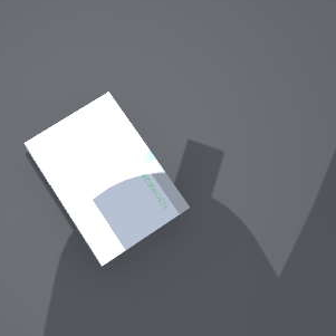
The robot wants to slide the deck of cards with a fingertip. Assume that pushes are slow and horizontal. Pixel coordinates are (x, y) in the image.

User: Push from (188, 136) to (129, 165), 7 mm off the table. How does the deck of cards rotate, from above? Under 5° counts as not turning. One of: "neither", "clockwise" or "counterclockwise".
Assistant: neither
